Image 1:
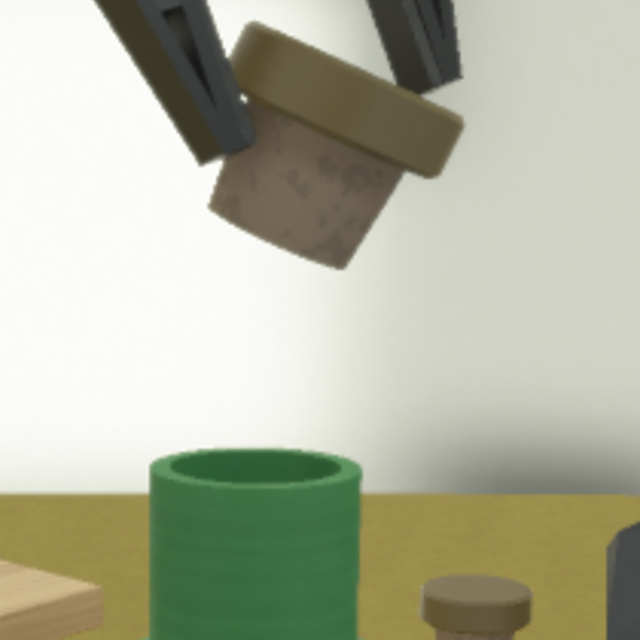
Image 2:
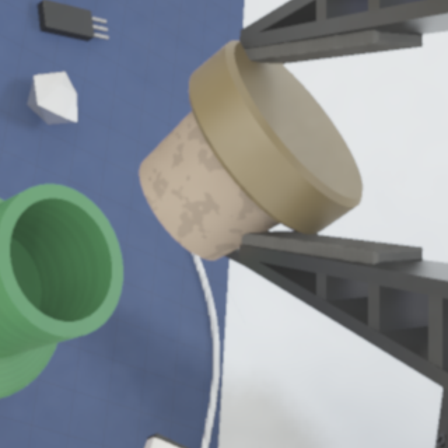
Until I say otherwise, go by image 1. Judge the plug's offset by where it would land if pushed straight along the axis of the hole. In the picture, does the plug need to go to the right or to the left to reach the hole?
It needs to go to the left.
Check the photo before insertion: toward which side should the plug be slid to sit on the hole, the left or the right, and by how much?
The left, 2.1 mm
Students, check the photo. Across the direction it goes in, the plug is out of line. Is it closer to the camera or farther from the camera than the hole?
Closer
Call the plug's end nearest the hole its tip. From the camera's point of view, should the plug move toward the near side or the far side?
Toward the far side.
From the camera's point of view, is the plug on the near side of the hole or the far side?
The near side.
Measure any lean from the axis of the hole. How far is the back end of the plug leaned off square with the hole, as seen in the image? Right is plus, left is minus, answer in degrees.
22.8°
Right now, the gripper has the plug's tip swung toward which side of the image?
Left
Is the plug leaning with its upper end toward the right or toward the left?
Its upper end is leaning toward the right.
